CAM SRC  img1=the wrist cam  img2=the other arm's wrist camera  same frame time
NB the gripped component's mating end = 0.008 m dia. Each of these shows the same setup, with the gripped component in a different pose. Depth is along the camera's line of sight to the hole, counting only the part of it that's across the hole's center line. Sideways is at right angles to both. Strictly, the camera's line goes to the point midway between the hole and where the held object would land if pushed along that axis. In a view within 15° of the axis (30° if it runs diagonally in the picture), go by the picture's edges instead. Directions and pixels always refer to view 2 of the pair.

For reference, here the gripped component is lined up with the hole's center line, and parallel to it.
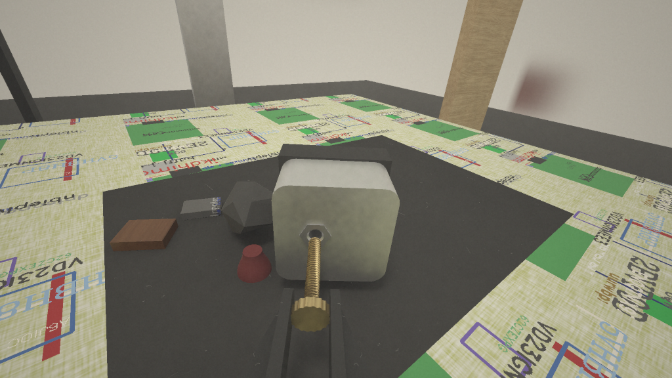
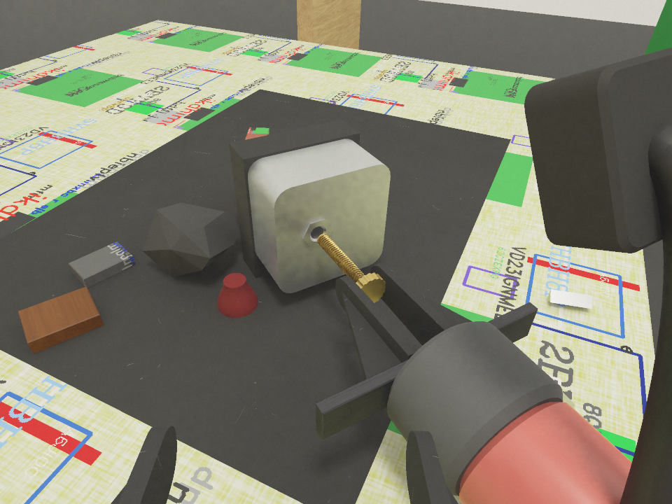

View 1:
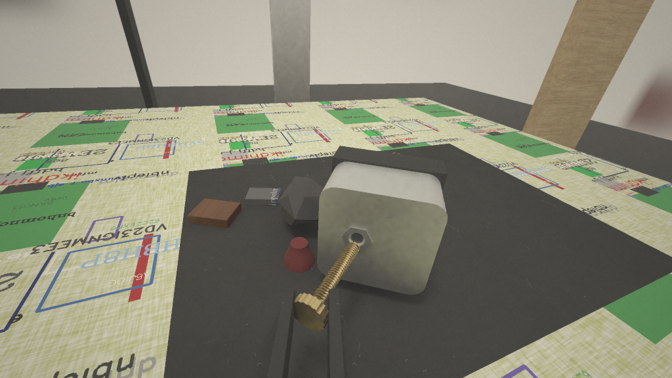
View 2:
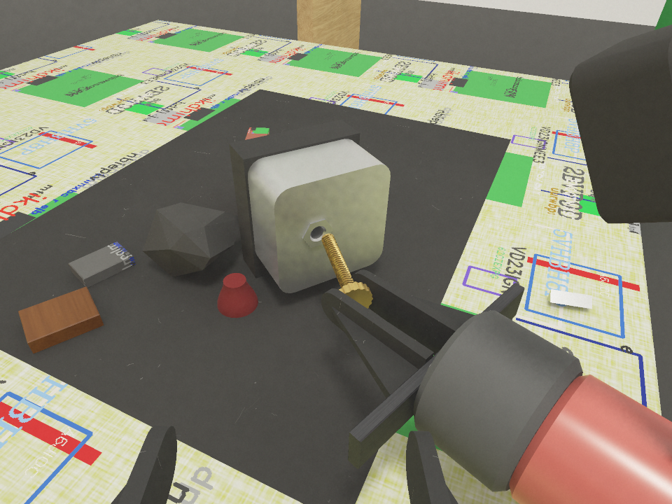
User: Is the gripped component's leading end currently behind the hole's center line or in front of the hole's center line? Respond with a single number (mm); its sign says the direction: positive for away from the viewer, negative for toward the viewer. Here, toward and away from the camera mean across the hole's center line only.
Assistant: -3.7
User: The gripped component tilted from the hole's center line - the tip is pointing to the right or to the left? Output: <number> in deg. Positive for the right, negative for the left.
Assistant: +12
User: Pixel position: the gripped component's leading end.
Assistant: (327, 238)
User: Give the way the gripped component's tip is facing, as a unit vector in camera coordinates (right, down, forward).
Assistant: [-0.27, -0.62, 0.74]

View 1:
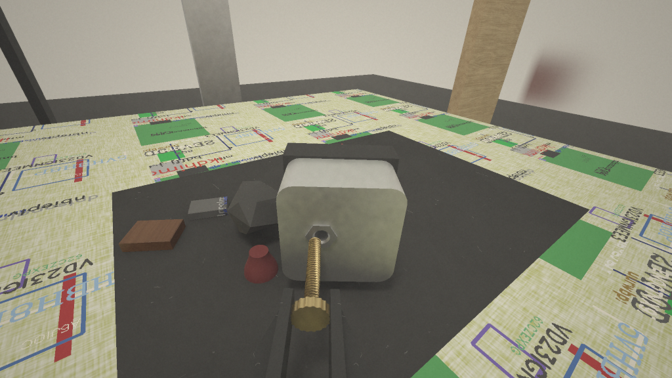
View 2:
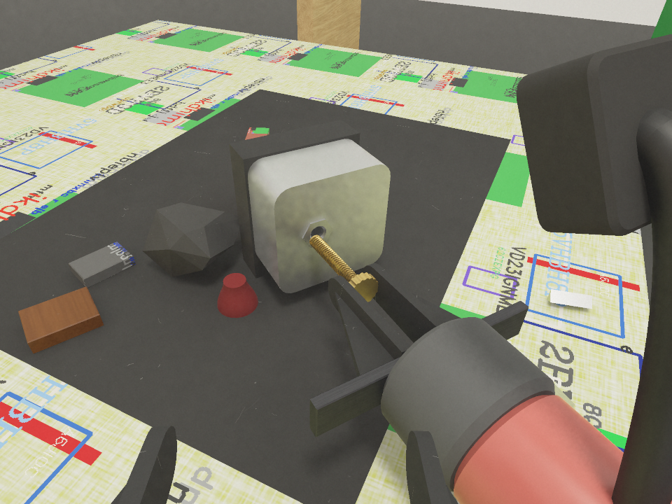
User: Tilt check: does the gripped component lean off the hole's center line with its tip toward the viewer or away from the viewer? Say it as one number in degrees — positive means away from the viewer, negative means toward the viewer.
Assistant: 0
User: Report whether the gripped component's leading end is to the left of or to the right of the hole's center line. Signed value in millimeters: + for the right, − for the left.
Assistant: -4.1
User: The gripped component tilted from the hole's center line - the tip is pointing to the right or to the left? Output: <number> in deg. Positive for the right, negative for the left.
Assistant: -1
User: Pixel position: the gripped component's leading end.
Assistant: (314, 240)
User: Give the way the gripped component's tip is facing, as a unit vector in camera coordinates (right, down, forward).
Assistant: [-0.51, -0.53, 0.68]

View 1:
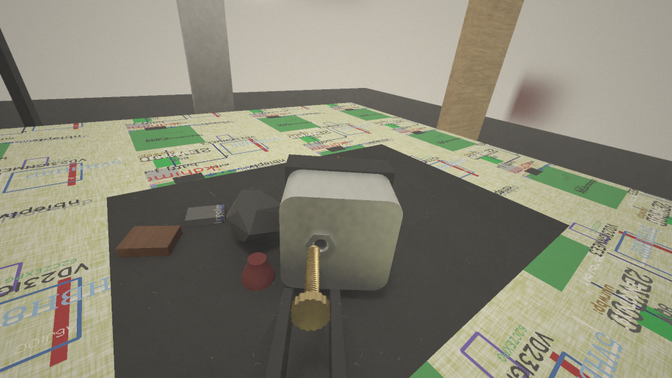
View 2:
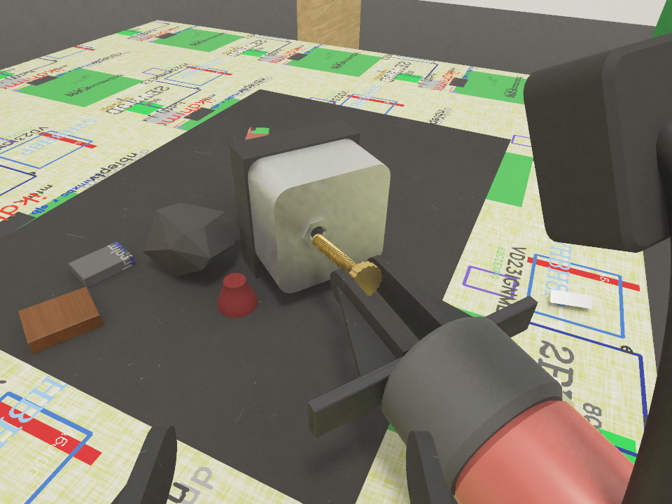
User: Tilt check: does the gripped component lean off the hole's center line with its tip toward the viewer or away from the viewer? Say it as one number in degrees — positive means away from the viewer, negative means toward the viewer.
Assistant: +7
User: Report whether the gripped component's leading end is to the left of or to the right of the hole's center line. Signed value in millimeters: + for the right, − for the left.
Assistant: -2.8
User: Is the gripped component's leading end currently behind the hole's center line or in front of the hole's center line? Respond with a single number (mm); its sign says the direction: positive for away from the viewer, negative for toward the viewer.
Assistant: -3.5
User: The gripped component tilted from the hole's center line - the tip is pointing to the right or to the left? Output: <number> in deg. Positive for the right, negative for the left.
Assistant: -5
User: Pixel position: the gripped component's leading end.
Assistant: (317, 239)
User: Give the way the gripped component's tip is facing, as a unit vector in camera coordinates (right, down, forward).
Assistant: [-0.50, -0.42, 0.76]
